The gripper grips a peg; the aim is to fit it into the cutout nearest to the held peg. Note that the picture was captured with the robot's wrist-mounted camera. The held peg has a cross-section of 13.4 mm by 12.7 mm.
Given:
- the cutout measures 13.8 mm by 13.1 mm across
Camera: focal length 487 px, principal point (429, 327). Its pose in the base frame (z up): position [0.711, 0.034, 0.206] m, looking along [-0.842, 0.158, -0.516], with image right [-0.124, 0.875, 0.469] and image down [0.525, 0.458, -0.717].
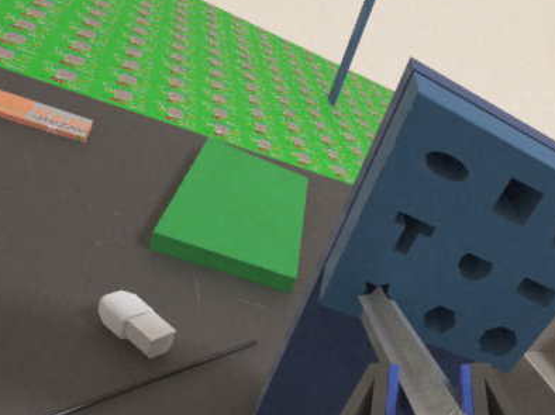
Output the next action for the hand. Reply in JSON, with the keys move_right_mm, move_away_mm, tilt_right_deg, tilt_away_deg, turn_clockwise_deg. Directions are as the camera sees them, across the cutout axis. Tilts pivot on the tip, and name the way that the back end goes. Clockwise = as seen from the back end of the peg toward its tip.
{"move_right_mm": 0.4, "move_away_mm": -1.0, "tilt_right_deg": -11, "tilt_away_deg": 16, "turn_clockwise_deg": 28}
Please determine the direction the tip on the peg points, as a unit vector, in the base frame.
[-0.90, -0.27, -0.33]
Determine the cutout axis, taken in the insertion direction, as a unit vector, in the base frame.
[-0.98, -0.22, 0.00]
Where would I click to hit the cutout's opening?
(376, 295)
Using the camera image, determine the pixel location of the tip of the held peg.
(374, 303)
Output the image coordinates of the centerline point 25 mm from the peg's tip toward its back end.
(389, 330)
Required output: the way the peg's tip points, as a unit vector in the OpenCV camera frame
[-0.28, -0.37, 0.89]
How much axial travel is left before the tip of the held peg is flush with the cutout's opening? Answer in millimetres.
4.0 mm
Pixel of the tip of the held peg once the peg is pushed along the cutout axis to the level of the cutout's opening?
(375, 297)
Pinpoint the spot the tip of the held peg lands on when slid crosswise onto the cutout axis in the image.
(375, 301)
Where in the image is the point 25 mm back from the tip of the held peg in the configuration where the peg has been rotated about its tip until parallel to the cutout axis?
(373, 350)
